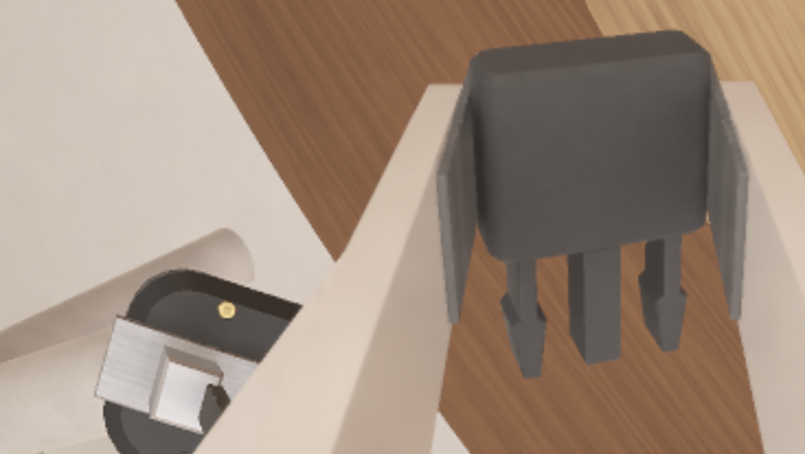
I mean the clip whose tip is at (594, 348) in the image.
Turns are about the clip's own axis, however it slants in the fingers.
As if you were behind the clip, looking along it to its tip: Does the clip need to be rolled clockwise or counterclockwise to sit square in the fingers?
clockwise
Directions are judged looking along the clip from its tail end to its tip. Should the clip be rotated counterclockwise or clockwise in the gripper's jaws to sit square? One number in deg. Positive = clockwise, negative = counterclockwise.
17
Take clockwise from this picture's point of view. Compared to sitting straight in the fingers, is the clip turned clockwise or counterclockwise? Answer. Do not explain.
counterclockwise
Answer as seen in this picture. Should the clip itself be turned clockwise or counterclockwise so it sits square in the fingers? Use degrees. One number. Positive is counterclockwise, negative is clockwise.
-17
